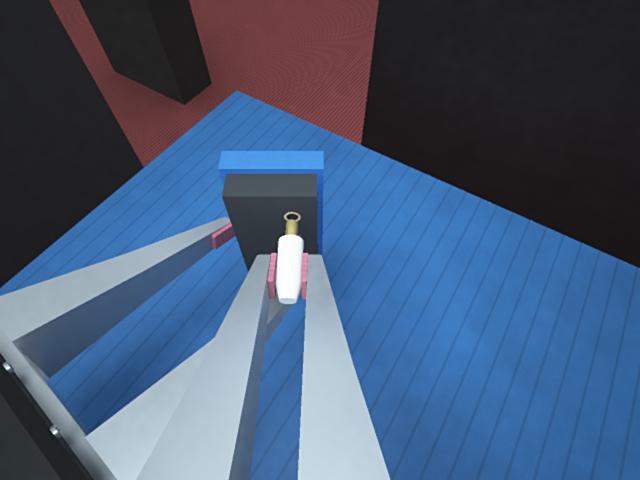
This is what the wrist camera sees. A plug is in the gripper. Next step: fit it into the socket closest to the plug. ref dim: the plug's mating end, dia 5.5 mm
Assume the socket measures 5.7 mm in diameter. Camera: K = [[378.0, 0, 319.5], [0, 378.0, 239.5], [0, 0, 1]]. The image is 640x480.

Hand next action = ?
It's lined up and straight, so slide it straight in.

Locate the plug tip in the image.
(292, 221)

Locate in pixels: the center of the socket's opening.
(292, 217)

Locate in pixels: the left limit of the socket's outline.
(286, 216)

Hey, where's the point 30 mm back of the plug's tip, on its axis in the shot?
(289, 279)

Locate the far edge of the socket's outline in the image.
(292, 220)

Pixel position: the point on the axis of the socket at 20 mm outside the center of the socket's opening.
(290, 254)

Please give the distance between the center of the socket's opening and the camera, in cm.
17.8 cm

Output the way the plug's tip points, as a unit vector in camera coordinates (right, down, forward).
[0.01, -0.85, 0.53]

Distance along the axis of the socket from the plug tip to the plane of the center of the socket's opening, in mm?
2.7 mm

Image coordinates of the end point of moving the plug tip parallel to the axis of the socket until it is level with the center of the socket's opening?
(292, 216)

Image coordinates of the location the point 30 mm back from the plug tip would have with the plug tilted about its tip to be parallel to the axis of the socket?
(289, 279)
